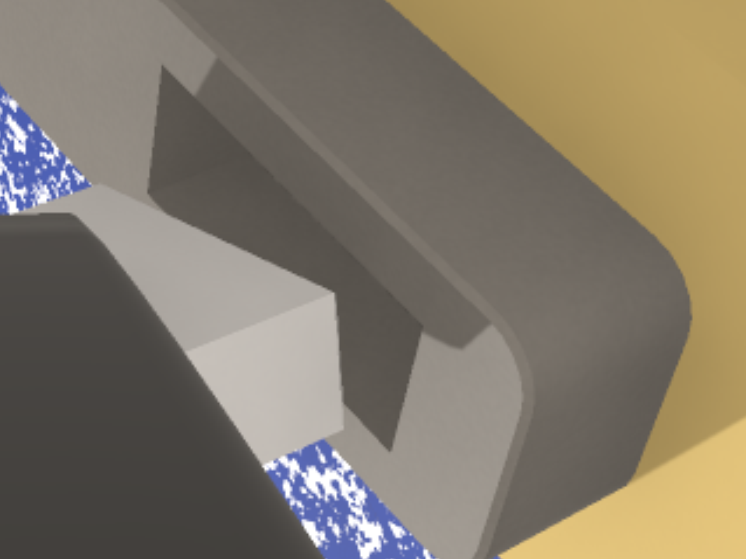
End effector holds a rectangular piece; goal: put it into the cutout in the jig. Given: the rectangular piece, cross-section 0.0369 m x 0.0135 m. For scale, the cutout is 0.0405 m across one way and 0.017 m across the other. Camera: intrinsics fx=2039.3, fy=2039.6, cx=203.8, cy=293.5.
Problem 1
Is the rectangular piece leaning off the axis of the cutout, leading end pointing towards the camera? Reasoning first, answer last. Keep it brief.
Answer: Leading end at (220, 297)
10 mm back along its center line: (133, 331)
If it were straight, that would be at (133, 334)
The difference has a component of 1.9 px towards the camera
At about 4.68 px/mm, that's 1.9 / 4.68 = 0.4 mm
Its back end leans asin(0.4 / 10) = 2° that way, so its leading end points away from the camera
=> No
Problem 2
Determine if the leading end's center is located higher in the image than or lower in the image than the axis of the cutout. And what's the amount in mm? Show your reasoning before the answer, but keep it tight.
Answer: Leading end at (220, 297), cutout at (273, 254)
Gap along the axis ≈ 5.9 mm
Pushed straight in, it lands at (271, 275)
Its miss has a component of 18.8 px down in the image
Scale that way ≈ 10.48 px/mm
Offset = 18.8 / 10.48 = 1.8 mm
=> Lower, 1.8 mm
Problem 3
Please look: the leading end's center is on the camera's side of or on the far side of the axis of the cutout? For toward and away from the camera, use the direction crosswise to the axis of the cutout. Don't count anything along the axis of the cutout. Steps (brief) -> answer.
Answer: Leading end at (220, 297), cutout at (273, 254)
Gap along the axis ≈ 5.9 mm
Pushed straight in, it lands at (271, 275)
Its miss has a component of 10.5 px away from the camera
Scale that way ≈ 5.22 px/mm
Offset = 10.5 / 5.22 = 2.0 mm
=> Far side
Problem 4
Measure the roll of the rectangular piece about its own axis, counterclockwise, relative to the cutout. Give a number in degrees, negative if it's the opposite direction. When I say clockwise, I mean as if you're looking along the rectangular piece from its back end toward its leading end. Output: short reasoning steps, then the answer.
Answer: Across its leading end, its midline runs from (215, 238) to (226, 354)
Matched to the cutout, that would run from (230, 250) to (211, 342)
So it's rolled about 23° counterclockwise
=> 23
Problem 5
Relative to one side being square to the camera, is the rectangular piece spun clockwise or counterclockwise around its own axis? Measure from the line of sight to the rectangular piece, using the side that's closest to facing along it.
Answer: Clockwise
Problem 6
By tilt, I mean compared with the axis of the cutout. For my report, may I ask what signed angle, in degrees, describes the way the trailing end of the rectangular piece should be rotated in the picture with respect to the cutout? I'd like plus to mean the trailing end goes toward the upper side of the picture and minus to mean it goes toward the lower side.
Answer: -2°
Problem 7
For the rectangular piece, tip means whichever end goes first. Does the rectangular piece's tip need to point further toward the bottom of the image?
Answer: No
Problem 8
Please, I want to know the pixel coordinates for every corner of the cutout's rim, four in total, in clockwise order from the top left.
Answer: (161, 64), (423, 326), (390, 453), (147, 193)
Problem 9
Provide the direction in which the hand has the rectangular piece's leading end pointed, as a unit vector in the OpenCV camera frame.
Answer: [0.81, -0.31, 0.50]
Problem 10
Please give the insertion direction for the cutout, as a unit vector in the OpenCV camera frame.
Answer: [0.81, -0.35, 0.47]
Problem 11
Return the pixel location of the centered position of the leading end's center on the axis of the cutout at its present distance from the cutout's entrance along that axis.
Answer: (222, 275)
